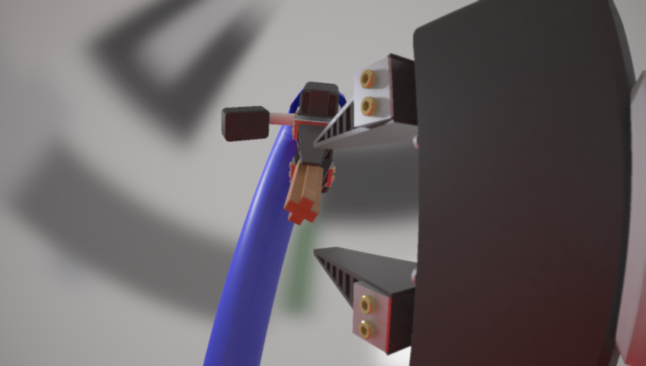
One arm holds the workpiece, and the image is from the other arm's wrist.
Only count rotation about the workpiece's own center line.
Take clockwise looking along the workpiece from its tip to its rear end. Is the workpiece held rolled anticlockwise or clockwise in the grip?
Clockwise
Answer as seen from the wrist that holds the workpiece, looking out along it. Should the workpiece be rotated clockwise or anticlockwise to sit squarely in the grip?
Clockwise
